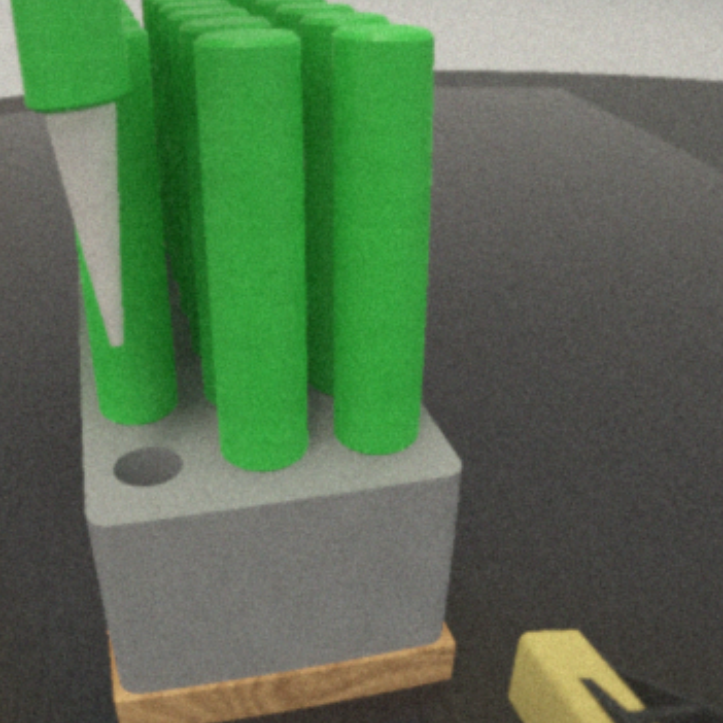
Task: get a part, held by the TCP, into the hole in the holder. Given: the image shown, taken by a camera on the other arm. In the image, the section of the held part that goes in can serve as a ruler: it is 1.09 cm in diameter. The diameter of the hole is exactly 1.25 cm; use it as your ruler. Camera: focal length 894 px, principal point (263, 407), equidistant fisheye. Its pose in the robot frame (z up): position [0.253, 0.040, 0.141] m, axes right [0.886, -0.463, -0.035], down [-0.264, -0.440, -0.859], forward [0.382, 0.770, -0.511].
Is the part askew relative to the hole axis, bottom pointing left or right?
Right
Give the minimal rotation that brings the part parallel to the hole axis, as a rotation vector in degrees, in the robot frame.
[1, 2, 0]
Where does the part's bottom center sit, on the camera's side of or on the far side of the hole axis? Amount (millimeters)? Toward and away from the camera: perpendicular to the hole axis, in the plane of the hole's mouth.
Camera's side, 0.1 mm
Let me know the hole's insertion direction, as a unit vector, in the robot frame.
[0.00, 0.00, -1.00]
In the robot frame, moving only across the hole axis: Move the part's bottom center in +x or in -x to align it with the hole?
+x
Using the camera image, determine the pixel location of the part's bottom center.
(117, 343)
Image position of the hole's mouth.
(148, 466)
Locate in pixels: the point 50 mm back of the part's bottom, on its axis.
(70, 37)
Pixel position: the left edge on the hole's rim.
(113, 470)
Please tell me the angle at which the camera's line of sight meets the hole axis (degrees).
56°
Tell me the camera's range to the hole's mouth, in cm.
16.0 cm
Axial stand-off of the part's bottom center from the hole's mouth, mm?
24.9 mm
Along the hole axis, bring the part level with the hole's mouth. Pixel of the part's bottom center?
(133, 468)
